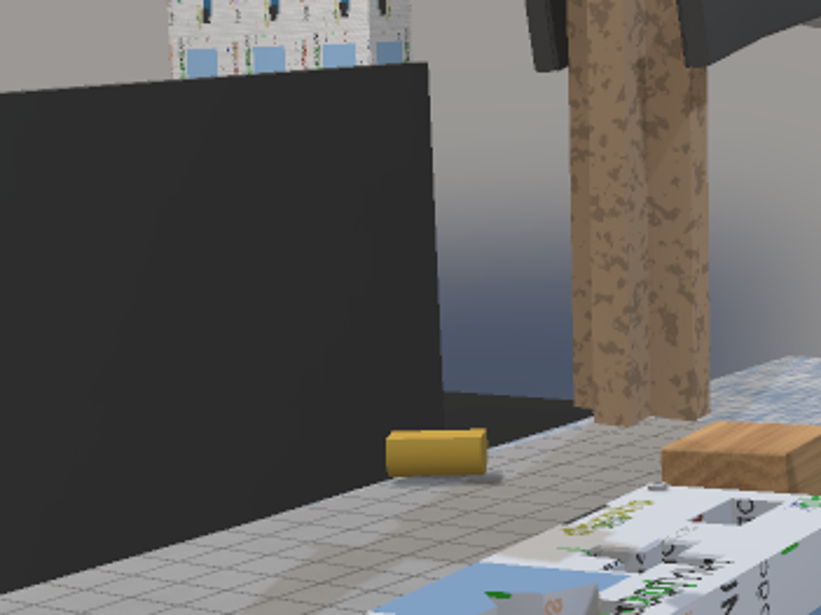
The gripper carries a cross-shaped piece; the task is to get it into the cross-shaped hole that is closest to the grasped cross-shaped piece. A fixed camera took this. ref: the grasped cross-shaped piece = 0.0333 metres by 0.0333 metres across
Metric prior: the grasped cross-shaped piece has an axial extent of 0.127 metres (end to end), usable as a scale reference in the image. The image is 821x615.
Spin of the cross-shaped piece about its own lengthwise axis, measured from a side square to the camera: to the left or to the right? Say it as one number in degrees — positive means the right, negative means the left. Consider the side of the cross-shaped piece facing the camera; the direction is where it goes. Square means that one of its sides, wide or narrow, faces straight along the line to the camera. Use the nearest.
-27

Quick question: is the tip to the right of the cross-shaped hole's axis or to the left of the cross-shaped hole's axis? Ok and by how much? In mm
0.7 mm left

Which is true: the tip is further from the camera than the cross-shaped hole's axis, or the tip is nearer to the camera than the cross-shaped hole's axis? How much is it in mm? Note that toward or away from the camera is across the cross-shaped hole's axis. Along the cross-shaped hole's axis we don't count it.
Hard to tell from this view: probably between 11.0 mm nearer and 0.0 mm. A closer look or another angle would help.

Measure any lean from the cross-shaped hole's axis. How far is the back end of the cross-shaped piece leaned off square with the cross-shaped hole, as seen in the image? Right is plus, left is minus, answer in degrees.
2°

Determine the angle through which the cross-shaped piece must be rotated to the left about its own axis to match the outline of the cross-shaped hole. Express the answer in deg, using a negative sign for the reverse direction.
-1

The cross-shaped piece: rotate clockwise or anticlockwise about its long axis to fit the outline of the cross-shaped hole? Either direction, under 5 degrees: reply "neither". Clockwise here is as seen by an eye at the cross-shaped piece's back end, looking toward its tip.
neither

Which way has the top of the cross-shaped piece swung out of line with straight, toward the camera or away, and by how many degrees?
Toward the camera, 5°

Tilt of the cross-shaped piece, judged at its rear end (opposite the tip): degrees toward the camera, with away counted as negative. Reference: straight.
5°
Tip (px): x=641, y=409
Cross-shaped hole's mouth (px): x=650, y=555
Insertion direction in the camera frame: [0.04, 1.00, 0.02]
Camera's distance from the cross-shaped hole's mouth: 61.5 cm
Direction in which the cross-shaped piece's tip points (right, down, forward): [0.02, 0.99, 0.11]
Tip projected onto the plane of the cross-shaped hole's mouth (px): x=648, y=561
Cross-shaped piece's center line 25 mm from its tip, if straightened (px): x=637, y=310
